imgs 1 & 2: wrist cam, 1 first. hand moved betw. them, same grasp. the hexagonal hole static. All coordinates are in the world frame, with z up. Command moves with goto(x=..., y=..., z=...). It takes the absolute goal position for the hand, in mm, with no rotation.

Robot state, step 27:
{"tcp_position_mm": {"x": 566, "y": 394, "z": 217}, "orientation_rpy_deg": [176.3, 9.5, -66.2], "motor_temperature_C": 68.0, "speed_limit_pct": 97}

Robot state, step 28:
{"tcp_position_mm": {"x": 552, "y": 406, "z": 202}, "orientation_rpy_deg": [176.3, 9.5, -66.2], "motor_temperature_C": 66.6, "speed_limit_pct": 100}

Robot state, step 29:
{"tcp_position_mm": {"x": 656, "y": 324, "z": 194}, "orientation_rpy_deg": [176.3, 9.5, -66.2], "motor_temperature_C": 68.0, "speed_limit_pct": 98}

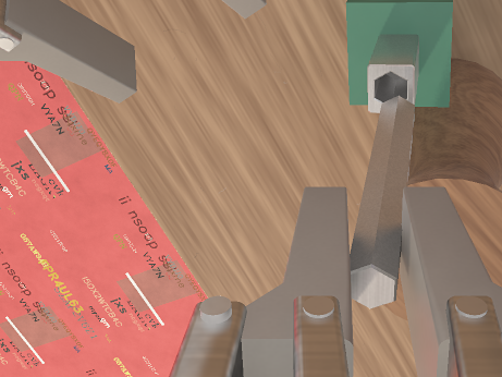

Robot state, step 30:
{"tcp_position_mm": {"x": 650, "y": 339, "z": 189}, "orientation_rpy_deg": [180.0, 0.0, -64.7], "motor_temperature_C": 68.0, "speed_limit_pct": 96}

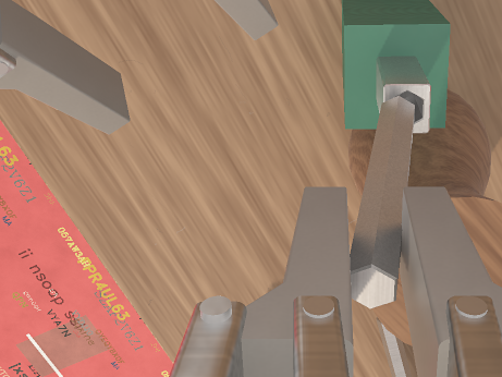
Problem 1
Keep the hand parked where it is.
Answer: goto(x=650, y=339, z=189)
